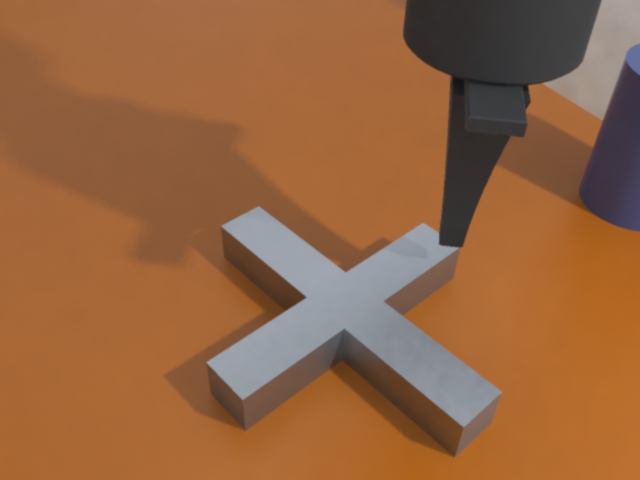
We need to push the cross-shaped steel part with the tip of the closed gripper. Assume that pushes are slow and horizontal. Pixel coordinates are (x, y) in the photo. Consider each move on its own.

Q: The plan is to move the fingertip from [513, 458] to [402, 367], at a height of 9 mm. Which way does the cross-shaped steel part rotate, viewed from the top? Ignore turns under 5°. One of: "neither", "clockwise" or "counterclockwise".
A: neither

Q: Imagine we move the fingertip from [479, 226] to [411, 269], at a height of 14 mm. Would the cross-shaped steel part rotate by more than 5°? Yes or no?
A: No

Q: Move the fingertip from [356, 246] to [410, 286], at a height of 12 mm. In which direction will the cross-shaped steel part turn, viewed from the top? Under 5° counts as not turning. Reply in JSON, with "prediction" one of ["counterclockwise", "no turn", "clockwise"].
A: {"prediction": "clockwise"}

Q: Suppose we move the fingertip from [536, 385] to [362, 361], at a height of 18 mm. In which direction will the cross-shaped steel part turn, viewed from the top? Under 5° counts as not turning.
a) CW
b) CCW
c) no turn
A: a

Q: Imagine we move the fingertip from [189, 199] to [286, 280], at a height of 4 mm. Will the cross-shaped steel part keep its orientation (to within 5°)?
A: Yes.

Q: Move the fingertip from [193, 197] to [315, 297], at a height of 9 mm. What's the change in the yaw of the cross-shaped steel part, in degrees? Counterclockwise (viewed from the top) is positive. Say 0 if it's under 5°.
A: 0

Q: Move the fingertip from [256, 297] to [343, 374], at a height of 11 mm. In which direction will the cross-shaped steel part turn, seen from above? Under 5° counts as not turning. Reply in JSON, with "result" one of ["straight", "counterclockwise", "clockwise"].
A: {"result": "counterclockwise"}

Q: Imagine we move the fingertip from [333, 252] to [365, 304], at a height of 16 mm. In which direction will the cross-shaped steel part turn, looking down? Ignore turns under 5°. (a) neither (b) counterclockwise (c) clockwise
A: c

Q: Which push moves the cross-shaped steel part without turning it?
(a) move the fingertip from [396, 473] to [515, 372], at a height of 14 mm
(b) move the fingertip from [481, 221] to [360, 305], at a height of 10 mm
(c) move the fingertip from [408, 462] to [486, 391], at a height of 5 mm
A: (b)

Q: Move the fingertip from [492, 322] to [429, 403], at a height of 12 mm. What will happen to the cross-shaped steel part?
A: It slides, and turns clockwise by about 15° (seen from above).
